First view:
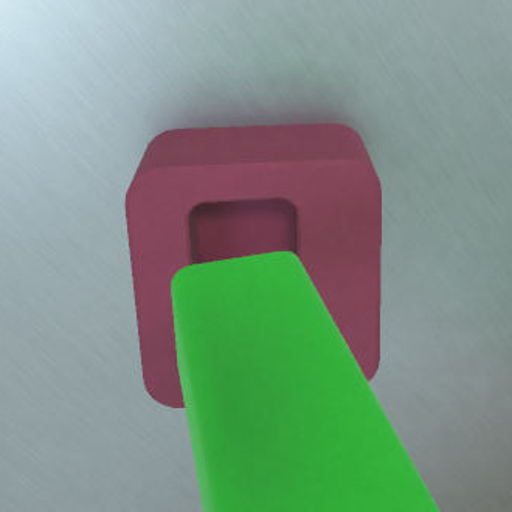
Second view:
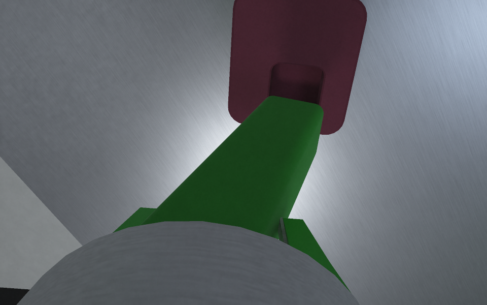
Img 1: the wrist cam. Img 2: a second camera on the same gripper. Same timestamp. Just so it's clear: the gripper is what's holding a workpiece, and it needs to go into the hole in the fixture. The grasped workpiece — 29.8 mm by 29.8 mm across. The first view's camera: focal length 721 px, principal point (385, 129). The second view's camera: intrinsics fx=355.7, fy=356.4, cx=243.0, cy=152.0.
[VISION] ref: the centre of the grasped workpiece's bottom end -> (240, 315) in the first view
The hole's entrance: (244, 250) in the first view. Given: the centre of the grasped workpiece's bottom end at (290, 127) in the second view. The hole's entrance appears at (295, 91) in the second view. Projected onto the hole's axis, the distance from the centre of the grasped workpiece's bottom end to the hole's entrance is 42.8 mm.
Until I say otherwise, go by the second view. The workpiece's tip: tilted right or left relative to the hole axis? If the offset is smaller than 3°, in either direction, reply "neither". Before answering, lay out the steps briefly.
Tip at (290, 127)
50 mm back along its center line: (258, 176)
If it were straight, that would be at (284, 180)
The difference has a component of 26.1 px left
At about 2.62 px/mm, that's 26.1 / 2.62 = 10.0 mm
Its back end leans asin(10.0 / 50) = 12° that way, so its tip points right
So: Right
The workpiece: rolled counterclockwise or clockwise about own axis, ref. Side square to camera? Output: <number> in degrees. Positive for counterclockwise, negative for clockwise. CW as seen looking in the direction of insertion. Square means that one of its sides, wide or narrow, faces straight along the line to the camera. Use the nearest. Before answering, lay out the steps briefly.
Across its tip, its midline runs from (262, 121) to (319, 134)
Square to the camera, that would run from (265, 111) to (315, 144)
So it's rolled about 23° counterclockwise
So: 23
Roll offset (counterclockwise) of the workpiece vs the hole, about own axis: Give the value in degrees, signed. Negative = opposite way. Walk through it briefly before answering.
Across its tip, its midline runs from (262, 121) to (319, 134)
Matched to the hole, that would run from (262, 121) to (319, 134)
So it's rolled about 0°
So: 0
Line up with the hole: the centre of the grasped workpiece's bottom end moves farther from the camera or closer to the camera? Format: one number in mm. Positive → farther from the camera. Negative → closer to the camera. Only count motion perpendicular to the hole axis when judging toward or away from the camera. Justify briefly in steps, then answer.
The second view: tip at (290, 127), hole at (295, 91)
The first view: tip at (240, 315), hole at (244, 250)
Let g be the gap along the axis, d the offset away from the second view's camera, and s the offset to the right in the second view
s ≈ -0.1 mm
In the second view it looks 18.2 mm out along the axis: 0.31 g + 0.95 d = 18.2
In the first view it looks 14.9 mm out along the axis: 0.46 g - 0.88 d + 0.09 s = 14.9
Solving: g = 42.5 mm, d = 5.3 mm
So: -5.3
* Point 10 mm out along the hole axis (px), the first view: (244, 267)
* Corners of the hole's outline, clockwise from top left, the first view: (186, 205), (296, 199), (299, 293), (194, 300)
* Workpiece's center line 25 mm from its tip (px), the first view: (261, 378)
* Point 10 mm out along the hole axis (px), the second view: (294, 96)
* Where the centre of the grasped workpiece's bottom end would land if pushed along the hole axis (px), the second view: (293, 99)
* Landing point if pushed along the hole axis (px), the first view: (243, 234)
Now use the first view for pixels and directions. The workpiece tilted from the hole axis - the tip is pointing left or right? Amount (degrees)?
11° left
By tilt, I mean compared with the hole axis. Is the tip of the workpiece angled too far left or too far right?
Too far left
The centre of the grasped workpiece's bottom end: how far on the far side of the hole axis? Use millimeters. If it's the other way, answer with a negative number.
-5.2
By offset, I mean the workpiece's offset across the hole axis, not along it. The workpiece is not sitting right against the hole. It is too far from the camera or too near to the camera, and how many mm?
Too near to the camera, by 5.2 mm.
